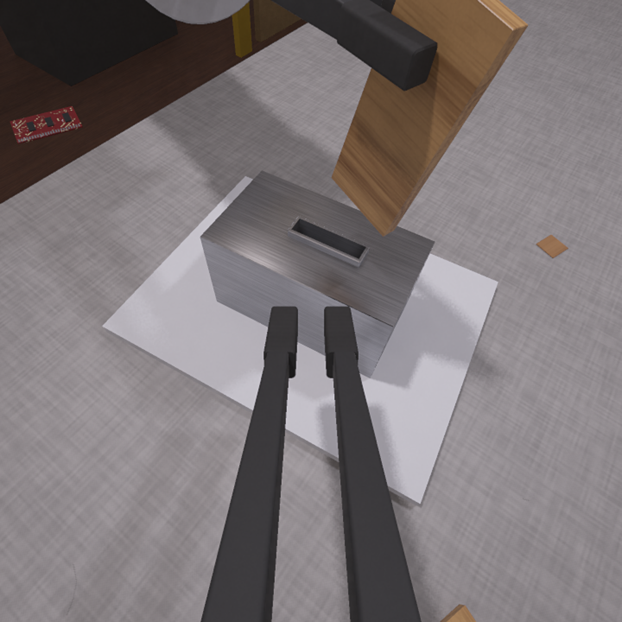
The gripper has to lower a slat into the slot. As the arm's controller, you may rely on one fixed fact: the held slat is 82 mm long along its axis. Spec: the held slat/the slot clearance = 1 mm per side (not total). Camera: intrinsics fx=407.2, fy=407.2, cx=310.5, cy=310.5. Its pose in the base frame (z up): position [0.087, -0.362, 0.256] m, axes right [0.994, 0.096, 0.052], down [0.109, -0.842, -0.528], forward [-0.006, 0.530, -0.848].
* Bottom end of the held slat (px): (362, 204)
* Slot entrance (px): (328, 238)
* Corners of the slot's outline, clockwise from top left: (299, 218), (366, 247), (358, 259), (291, 229)
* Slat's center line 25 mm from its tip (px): (384, 158)
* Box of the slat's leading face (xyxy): [331, 173, 393, 236]
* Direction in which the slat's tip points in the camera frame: [-0.22, 0.43, 0.87]
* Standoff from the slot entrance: 28 mm
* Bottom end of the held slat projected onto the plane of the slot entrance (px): (352, 247)
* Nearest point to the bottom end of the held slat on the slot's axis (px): (334, 193)
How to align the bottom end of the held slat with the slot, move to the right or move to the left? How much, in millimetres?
12 mm left
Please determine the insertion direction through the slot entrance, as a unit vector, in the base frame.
[0.00, 0.00, -1.00]
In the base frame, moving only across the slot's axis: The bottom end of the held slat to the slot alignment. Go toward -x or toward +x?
-x
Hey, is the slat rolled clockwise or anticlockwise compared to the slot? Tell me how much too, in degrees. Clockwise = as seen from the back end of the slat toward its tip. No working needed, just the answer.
23.4 degrees clockwise
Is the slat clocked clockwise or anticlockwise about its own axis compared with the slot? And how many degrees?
23.4 degrees clockwise
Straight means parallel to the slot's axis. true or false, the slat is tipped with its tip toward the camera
false
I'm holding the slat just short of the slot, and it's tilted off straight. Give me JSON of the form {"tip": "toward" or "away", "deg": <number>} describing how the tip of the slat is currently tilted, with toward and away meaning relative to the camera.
{"tip": "away", "deg": 3.8}
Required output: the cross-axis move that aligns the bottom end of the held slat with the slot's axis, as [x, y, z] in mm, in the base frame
[-12.1, 4.4, 0.0]
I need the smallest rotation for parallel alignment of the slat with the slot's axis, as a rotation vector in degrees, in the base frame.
[-5, -10, 0]
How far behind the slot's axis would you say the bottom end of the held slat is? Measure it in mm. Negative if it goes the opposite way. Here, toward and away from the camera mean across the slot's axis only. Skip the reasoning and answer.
-4
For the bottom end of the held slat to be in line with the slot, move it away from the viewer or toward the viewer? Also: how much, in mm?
4 mm away
